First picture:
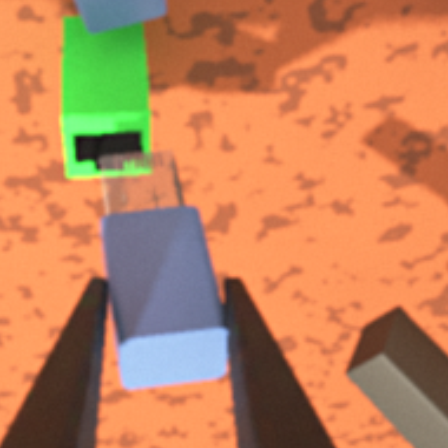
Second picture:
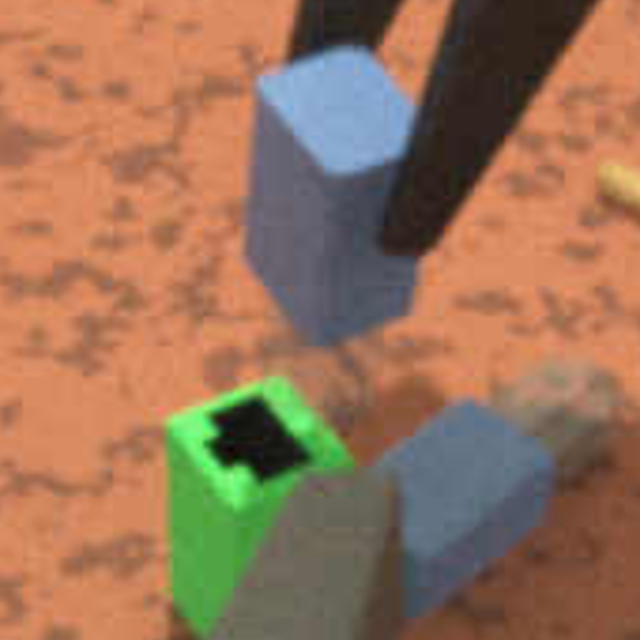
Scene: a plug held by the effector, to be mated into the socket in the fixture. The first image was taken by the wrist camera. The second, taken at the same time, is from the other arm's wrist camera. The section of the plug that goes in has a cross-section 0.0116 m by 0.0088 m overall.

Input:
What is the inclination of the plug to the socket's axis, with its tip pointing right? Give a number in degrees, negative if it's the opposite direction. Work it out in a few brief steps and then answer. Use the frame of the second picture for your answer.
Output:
Tip at (317, 386)
30 mm back along its center line: (339, 175)
If it were straight, that would be at (326, 158)
The difference has a component of 14.0 px right
At about 10.83 px/mm, that's 14.0 / 10.83 = 1.3 mm
Its tail end leans asin(1.3 / 30) = 2° that way, so its tip points left
So: -2
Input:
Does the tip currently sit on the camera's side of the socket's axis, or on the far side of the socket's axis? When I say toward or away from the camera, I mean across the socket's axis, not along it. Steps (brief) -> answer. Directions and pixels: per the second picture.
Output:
The second picture: tip at (317, 386), socket at (259, 437)
The first picture: tip at (136, 167), socket at (107, 147)
Let g be the gap along the axis, d the offset away from the second picture's camera, and s the offset to the right in the second picture
s ≈ 5.8 mm
In the second picture it looks 5.2 mm out along the axis: 0.69 g + 0.72 d - 0.01 s = 5.2
In the first picture it looks 3.3 mm out along the axis: 0.67 g - 0.38 d - 0.64 s = 3.3
Solving: g = 9.5 mm, d = -1.8 mm
So: camera's side
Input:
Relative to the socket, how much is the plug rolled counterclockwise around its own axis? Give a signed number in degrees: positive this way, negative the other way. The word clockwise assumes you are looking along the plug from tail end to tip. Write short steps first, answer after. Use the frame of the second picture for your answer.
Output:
Across its tip, its midline runs from (279, 402) to (353, 371)
Matched to the socket, that would run from (279, 402) to (353, 371)
So it's rolled about 0°
So: 0
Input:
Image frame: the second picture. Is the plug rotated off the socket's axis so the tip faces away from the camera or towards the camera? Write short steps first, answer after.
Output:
Tip at (317, 386)
30 mm back along its center line: (339, 175)
If it were straight, that would be at (326, 158)
The difference has a component of 15.3 px towards the camera
At about 6.82 px/mm, that's 15.3 / 6.82 = 2.2 mm
Its tail end leans asin(2.2 / 30) = 4° that way, so its tip points away from the camera
So: away
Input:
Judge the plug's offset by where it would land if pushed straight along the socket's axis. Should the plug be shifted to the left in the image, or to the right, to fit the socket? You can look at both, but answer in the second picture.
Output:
It should be shifted to the left.
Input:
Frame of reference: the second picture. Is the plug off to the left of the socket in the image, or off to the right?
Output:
It's off to the right.
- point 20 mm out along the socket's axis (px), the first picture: (111, 232)
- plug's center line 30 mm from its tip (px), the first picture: (164, 311)
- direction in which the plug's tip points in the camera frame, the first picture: [-0.13, -0.73, 0.67]
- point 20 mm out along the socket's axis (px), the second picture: (261, 298)
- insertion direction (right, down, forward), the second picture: [-0.10, 0.74, 0.67]
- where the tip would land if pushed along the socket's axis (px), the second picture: (314, 451)
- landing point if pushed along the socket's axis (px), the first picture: (134, 128)
